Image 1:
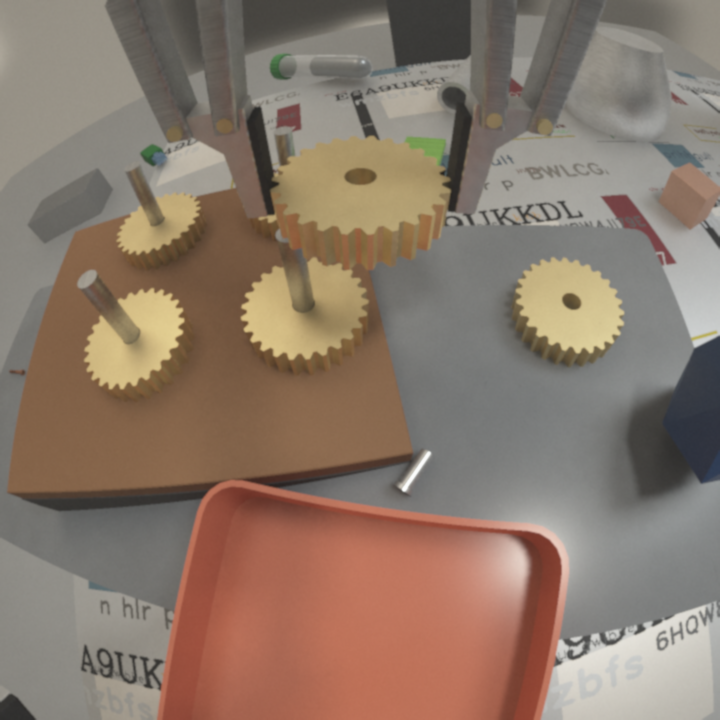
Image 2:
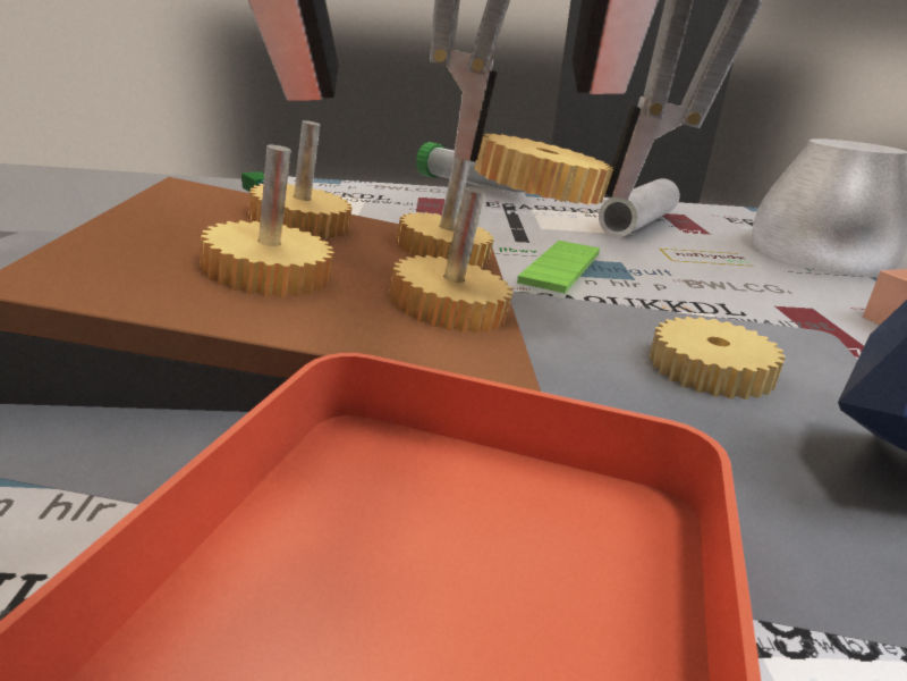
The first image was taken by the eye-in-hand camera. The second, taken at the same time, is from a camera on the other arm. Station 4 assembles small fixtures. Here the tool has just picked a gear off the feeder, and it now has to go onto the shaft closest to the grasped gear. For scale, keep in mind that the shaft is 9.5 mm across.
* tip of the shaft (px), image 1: (288, 233)
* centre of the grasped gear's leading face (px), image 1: (361, 210)
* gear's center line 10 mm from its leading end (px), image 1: (360, 185)
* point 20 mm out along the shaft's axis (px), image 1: (279, 187)
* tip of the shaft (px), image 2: (474, 190)
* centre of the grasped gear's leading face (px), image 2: (538, 184)
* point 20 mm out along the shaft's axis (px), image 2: (486, 142)
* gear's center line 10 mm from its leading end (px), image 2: (545, 160)
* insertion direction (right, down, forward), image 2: [-0.22, 0.88, 0.42]
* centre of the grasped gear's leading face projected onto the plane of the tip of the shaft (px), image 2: (532, 204)
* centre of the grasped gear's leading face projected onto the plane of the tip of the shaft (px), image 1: (361, 230)
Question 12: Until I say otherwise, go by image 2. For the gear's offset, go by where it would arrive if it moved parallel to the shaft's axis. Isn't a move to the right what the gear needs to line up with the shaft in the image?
No
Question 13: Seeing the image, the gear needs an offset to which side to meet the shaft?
The left
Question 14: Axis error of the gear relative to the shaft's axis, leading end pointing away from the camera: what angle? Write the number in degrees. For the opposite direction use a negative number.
-0.2
